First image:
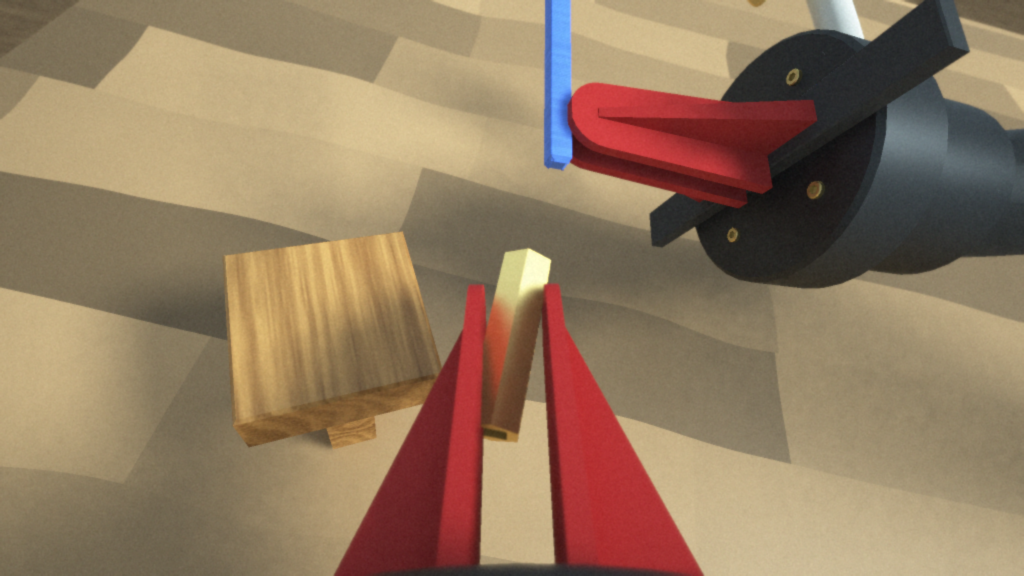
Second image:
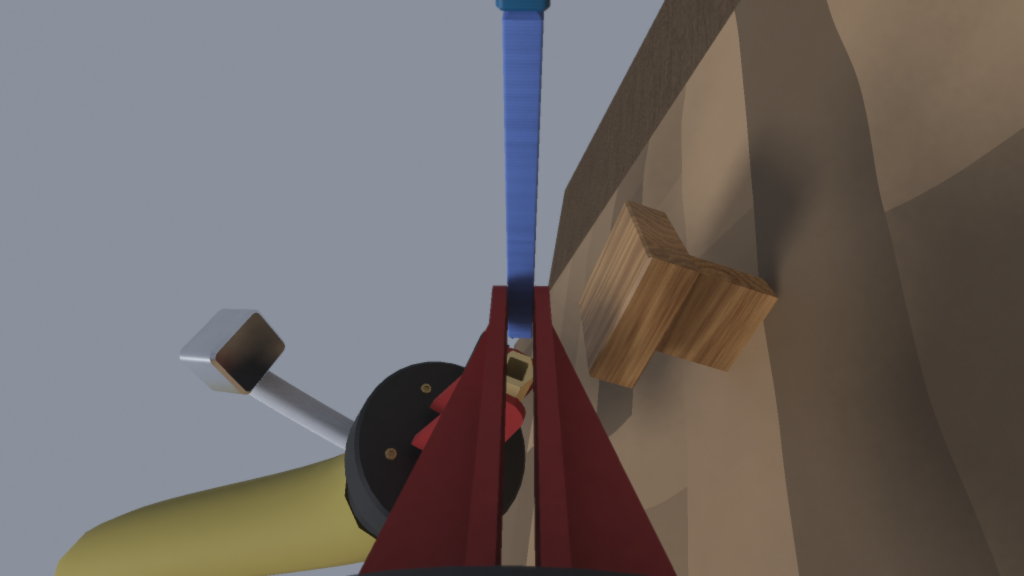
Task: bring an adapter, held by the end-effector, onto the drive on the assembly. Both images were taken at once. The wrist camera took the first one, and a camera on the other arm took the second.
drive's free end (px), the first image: (557, 165)
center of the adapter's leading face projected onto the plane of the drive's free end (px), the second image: (516, 307)
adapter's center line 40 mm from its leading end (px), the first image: (495, 414)
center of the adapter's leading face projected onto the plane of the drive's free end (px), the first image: (529, 157)
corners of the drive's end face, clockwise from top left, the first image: (552, 159), (569, 162), (563, 171), (545, 168)

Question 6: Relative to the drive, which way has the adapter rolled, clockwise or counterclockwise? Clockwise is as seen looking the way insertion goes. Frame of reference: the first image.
counterclockwise
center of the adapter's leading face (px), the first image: (527, 262)

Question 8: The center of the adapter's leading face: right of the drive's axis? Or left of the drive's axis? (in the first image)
left

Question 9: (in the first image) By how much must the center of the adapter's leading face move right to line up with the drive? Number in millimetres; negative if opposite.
8

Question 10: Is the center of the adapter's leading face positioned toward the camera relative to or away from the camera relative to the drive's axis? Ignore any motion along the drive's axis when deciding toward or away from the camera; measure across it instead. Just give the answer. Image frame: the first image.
toward

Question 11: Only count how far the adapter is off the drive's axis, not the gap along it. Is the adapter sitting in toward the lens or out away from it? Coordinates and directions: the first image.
in
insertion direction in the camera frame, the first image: [0.03, -0.95, 0.31]

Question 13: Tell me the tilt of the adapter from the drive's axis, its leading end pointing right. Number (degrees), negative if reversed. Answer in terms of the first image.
9
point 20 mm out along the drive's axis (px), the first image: (557, 231)
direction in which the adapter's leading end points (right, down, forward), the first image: [0.19, -0.85, 0.50]
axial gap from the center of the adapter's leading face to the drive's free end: 31 mm
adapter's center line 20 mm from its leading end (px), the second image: (507, 389)
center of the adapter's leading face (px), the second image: (516, 368)

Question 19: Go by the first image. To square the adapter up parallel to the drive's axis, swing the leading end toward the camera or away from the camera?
toward

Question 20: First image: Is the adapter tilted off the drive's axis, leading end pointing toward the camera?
no
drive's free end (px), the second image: (520, 331)
